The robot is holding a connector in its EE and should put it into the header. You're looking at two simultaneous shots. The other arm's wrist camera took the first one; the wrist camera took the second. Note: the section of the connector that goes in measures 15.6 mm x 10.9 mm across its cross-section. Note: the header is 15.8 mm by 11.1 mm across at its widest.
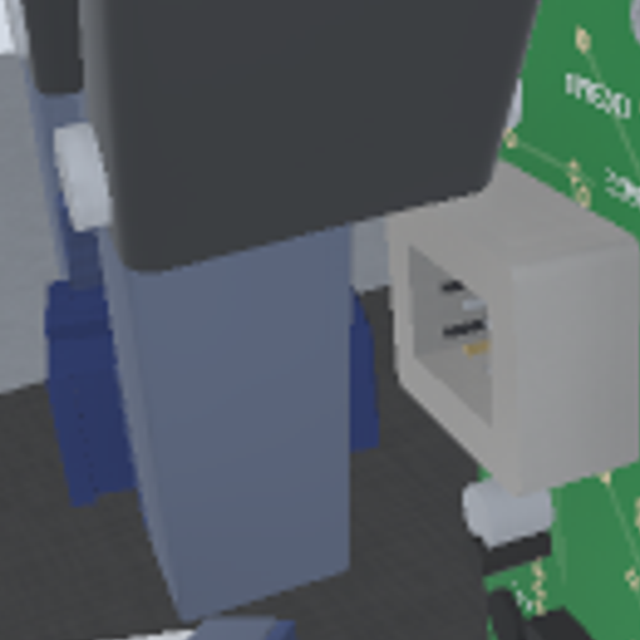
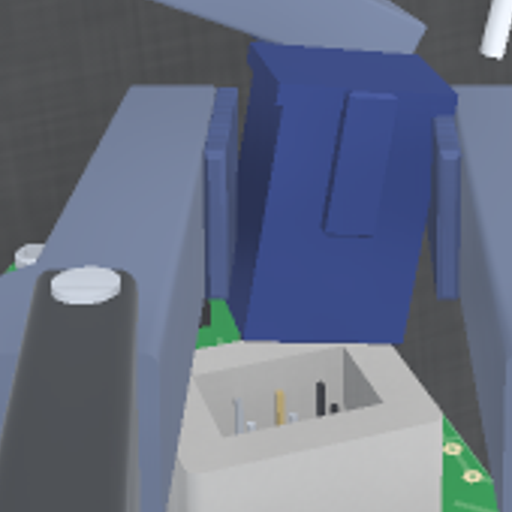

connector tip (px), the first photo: [357, 342]
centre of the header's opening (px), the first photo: [448, 332]
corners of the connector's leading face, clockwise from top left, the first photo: [337, 245], [372, 327], [381, 447], [345, 356]
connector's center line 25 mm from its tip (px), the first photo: [59, 390]
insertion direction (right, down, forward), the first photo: [0.86, -0.25, 0.43]
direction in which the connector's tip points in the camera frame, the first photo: [0.94, -0.16, 0.29]
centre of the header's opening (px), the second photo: [286, 389]
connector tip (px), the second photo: [308, 316]
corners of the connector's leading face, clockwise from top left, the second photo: [217, 288], [367, 292], [402, 346], [242, 343]
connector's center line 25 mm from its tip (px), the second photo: [352, 69]
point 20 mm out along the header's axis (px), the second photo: [281, 198]
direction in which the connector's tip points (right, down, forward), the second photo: [-0.17, 0.97, 0.19]
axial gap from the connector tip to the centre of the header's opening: 7.2 mm
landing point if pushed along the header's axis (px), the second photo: [309, 383]
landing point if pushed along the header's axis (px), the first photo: [436, 323]

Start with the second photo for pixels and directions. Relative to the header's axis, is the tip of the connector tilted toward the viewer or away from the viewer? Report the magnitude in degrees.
toward, 3.1 degrees

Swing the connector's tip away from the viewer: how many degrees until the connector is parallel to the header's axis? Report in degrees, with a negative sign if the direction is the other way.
3.1

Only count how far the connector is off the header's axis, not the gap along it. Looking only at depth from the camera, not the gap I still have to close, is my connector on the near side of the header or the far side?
It's on the far side.

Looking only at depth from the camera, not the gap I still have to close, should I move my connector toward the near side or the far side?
Toward the near side.

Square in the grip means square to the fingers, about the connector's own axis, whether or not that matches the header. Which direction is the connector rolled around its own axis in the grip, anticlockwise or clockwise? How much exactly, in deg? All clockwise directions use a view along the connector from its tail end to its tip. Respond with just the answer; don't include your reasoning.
anticlockwise, 16.3 degrees

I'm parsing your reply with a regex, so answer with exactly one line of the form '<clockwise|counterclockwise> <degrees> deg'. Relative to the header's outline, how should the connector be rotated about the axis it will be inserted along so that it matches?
counterclockwise 3.7 deg
